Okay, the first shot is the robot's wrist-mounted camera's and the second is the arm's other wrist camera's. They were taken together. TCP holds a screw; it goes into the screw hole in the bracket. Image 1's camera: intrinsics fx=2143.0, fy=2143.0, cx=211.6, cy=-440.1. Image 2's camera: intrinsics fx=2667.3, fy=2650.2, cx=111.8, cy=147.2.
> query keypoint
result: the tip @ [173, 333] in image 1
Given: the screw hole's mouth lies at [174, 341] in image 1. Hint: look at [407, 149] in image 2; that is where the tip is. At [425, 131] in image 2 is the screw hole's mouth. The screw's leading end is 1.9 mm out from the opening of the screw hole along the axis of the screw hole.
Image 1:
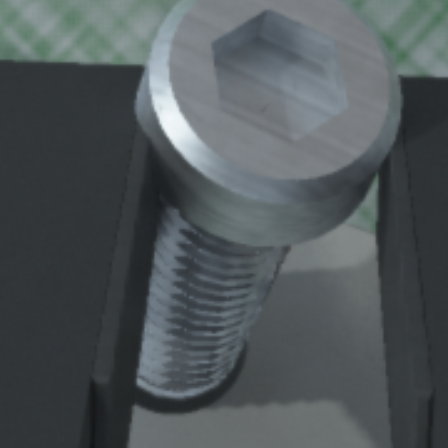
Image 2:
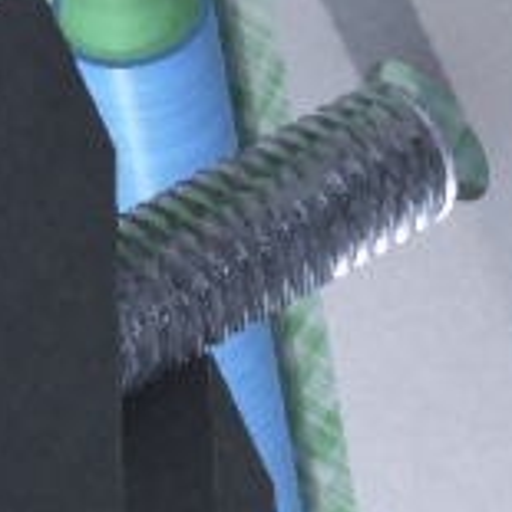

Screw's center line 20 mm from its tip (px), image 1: [225, 205]
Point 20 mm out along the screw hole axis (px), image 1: [168, 210]
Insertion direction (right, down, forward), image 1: [0.00, 0.69, 0.72]
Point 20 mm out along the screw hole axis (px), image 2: [191, 320]
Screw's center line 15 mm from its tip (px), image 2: [219, 252]
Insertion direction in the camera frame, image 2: [0.74, -0.57, 0.36]
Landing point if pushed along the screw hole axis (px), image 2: [428, 132]
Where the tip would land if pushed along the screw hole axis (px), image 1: [173, 344]
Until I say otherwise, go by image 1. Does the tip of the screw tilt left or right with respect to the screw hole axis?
Left
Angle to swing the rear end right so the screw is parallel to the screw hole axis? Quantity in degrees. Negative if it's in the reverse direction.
-11
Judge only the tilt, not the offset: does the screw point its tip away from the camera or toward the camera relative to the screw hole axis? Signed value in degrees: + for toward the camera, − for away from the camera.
-1
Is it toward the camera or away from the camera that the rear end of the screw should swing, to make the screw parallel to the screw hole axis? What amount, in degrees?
1° away
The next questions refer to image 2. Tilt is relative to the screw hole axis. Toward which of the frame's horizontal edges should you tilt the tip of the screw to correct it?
Toward the top edge
